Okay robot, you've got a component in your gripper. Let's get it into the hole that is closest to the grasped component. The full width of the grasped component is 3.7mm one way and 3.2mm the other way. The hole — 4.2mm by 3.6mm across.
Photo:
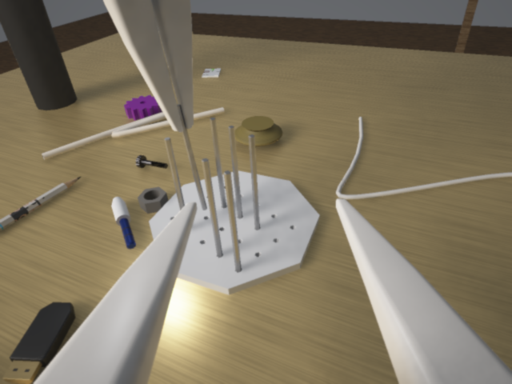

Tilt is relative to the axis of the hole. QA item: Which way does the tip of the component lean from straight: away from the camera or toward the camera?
The tip leans 8° toward the camera.
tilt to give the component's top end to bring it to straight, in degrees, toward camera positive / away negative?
+8°
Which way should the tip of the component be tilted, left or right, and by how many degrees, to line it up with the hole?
Left, 4 degrees
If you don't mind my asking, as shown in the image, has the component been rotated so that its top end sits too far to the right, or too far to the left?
Its top end sits 4° too far to the left.
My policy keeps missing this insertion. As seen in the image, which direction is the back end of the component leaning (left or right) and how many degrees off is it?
Left, 4 degrees
